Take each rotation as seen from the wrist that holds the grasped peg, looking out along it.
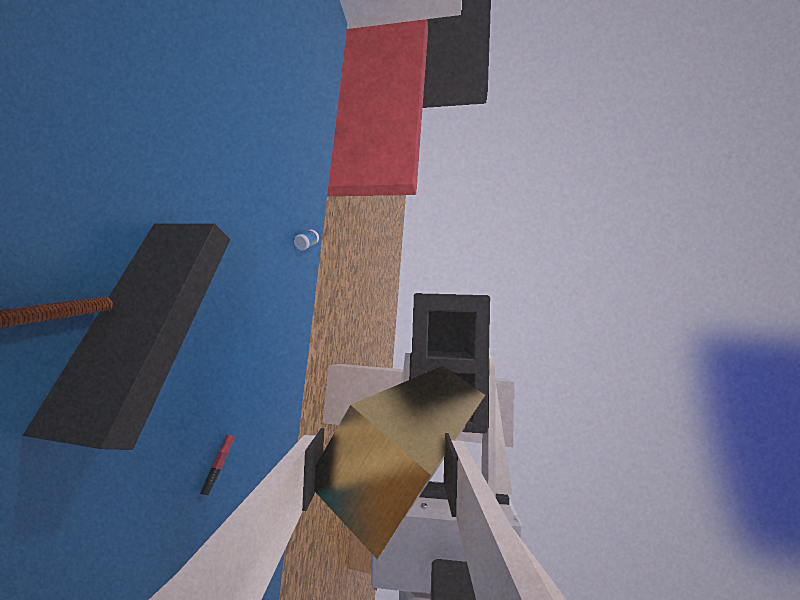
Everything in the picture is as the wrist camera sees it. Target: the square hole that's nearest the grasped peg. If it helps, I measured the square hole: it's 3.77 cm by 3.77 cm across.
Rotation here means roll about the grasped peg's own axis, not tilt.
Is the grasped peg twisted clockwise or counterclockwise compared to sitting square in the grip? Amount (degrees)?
30° clockwise
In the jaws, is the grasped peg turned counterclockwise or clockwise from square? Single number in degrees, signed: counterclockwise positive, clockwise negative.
-30
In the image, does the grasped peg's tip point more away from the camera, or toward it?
Away
